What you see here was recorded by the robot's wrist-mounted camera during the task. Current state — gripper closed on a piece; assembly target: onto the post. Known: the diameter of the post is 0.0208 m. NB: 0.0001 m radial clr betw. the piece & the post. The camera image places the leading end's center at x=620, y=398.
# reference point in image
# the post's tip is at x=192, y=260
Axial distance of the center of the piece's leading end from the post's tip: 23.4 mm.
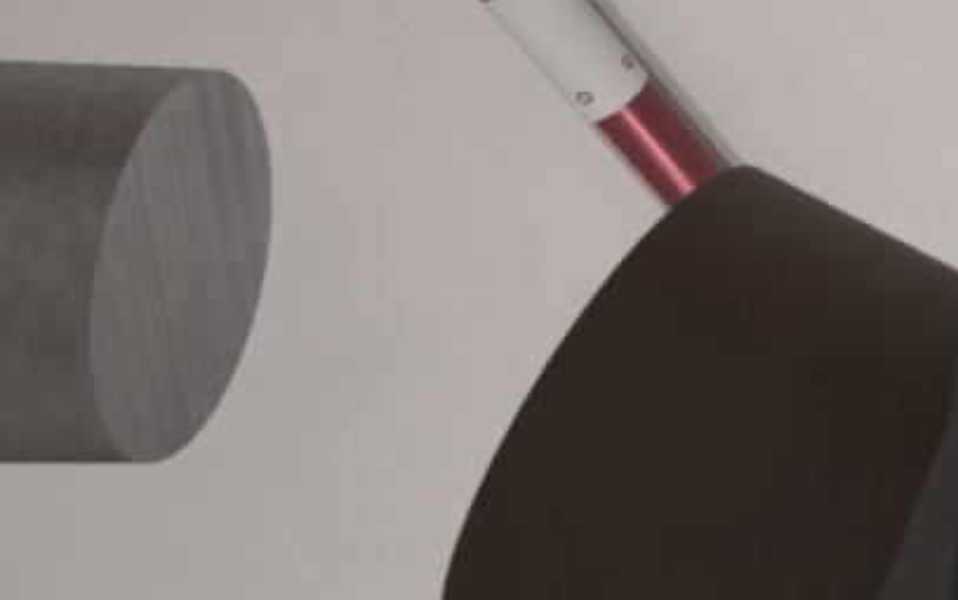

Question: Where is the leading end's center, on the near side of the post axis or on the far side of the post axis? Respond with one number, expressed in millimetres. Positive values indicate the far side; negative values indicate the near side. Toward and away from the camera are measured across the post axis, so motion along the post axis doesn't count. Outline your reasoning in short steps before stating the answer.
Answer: Leading end at x=620, y=398, post at x=192, y=260
Gap along the axis ≈ 23.4 mm
Pushed straight on, it lands at x=163, y=395
Its miss has a component of 3.8 px to the near side
Scale that way ≈ 8.19 px/mm
Offset = 3.8 / 8.19 = 0.5 mm
Final answer: -0.5
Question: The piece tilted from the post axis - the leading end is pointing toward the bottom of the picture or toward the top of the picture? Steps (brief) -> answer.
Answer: Leading end at x=620, y=398
10 mm back along its center line: x=777, y=483
If it were straight, that would be at x=805, y=400
The difference has a component of 82.3 px toward the bottom of the picture
At about 19.24 px/mm, that's 82.3 / 19.24 = 4.3 mm
Its back end leans asin(4.3 / 10) = 25° that way, so its leading end points toward the top of the picture
Final answer: Up
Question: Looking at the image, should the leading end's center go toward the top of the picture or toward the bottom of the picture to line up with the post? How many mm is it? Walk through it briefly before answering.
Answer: Leading end at x=620, y=398, post at x=192, y=260
Gap along the axis ≈ 23.4 mm
Pushed straight on, it lands at x=163, y=395
Its miss has a component of 137.3 px toward the bottom of the picture
Scale that way ≈ 19.67 px/mm
Offset = 137.3 / 19.67 = 7.0 mm
Final answer: Up, 7.0 mm
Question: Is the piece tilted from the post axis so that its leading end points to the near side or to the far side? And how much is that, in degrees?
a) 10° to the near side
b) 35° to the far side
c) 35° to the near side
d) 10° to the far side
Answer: d
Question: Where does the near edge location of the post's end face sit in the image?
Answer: x=99, y=249
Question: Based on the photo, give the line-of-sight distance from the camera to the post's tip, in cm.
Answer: 9.9 cm
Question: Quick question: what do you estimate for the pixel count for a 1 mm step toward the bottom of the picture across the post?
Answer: 19.1
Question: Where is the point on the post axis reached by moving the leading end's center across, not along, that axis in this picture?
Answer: x=635, y=269
